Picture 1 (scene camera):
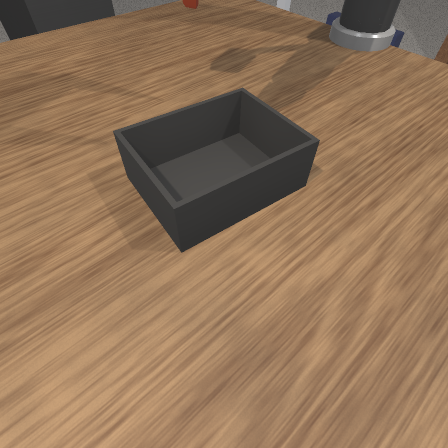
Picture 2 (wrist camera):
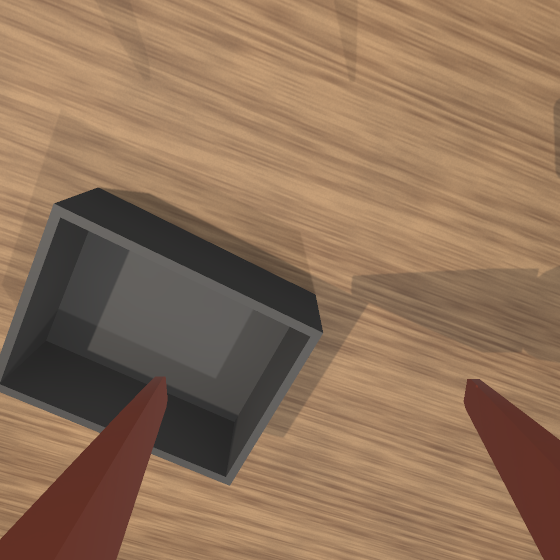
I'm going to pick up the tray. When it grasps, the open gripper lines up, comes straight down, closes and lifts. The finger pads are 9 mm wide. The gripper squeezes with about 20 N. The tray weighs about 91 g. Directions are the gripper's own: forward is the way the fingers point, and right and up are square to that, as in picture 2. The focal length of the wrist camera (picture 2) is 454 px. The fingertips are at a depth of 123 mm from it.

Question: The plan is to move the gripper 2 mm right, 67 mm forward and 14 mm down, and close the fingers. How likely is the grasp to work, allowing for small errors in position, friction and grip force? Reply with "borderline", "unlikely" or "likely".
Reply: borderline

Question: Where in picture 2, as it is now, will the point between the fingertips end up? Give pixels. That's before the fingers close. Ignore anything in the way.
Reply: (308, 328)

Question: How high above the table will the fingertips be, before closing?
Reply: 46 mm
